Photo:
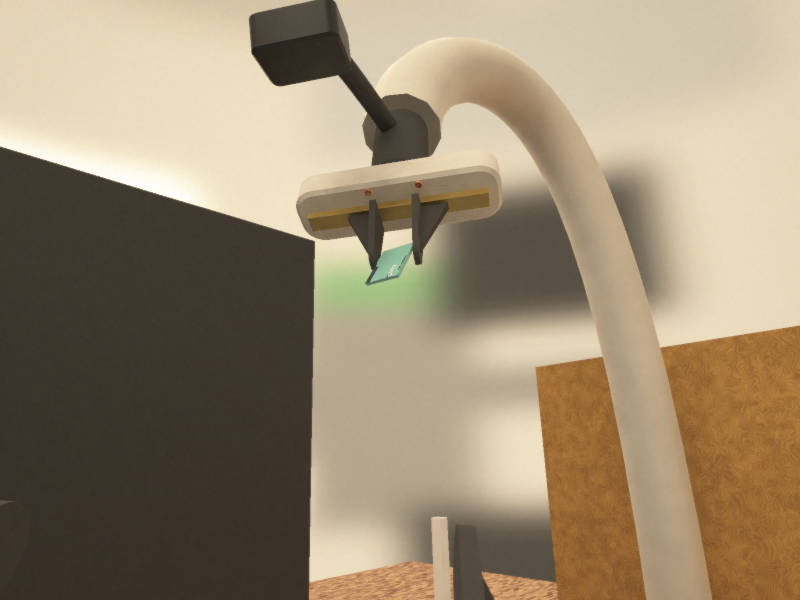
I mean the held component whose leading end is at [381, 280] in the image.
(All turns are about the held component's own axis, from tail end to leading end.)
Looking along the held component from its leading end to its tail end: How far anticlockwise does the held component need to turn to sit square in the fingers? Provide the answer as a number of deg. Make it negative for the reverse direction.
-20

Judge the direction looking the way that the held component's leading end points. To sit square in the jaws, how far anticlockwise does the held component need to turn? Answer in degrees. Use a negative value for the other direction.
20

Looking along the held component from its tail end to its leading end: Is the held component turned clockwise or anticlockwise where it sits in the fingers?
clockwise
